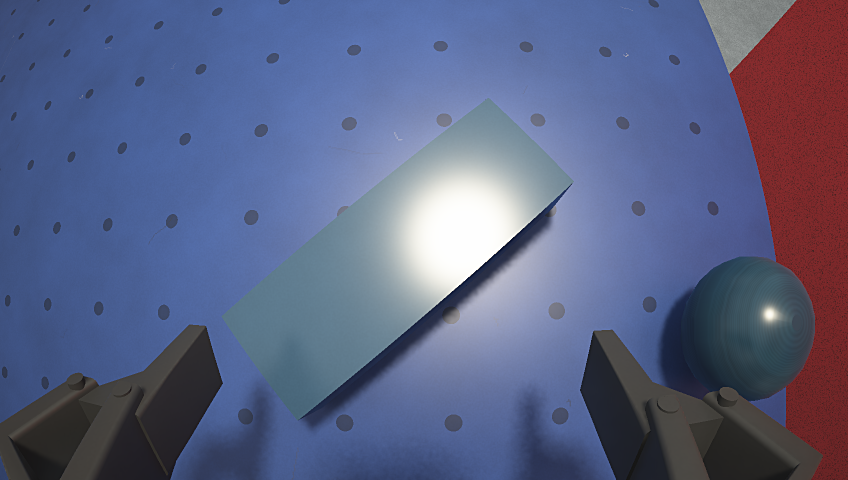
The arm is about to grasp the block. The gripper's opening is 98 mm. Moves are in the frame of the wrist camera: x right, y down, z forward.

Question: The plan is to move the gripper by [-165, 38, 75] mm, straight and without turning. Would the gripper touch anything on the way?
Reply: Yes
